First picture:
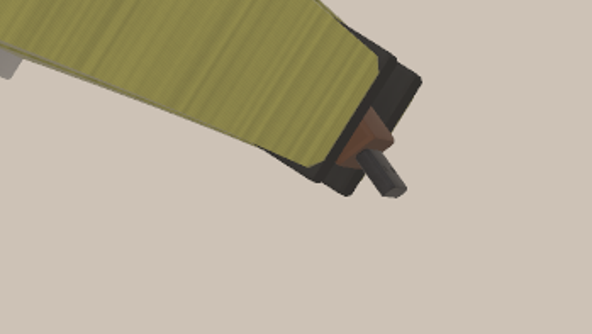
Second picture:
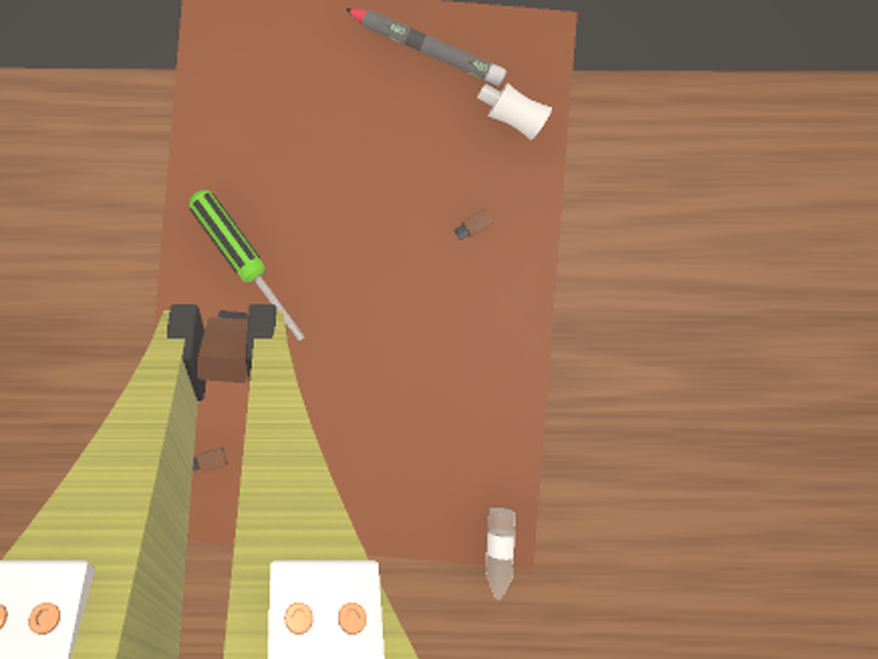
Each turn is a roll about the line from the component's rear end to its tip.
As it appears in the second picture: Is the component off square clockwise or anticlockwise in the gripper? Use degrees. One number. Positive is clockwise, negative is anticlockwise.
6
